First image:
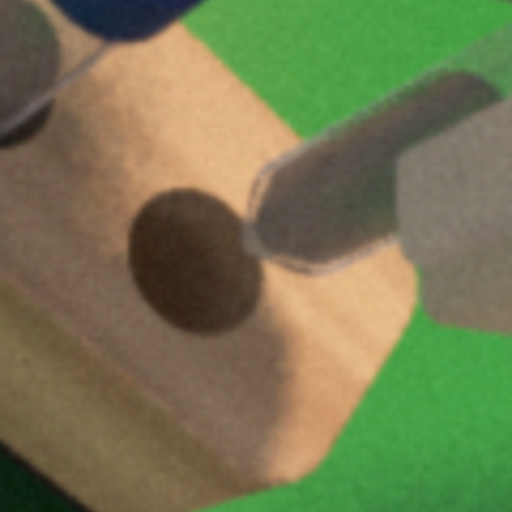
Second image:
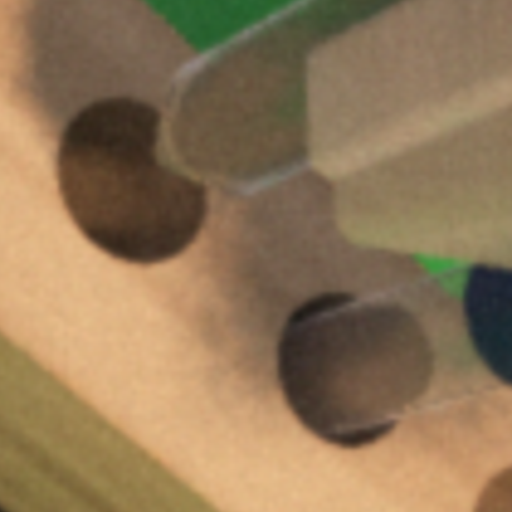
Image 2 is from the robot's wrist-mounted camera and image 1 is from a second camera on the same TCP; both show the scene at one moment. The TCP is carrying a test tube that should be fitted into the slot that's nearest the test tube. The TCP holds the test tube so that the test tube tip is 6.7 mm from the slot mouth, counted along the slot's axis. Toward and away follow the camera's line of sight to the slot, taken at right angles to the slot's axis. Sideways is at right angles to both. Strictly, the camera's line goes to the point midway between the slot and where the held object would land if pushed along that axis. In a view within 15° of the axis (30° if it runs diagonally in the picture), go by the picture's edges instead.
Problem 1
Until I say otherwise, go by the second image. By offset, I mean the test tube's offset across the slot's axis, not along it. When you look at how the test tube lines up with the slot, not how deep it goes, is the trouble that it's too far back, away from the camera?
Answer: No
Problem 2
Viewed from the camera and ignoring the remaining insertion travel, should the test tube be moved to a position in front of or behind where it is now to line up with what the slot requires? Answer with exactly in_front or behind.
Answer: behind
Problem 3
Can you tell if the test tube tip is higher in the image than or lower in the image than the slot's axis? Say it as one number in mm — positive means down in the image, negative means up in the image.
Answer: -0.5
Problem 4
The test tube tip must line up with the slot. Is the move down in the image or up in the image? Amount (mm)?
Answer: 0.5 mm down
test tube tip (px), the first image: [254, 241]
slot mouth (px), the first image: [197, 261]
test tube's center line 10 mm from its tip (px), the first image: [325, 204]
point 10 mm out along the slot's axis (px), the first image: [263, 227]
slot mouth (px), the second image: [133, 181]
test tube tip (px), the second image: [169, 153]
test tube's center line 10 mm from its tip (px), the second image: [252, 112]
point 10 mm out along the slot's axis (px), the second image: [210, 143]
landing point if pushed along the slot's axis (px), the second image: [119, 179]
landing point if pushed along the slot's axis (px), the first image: [210, 264]
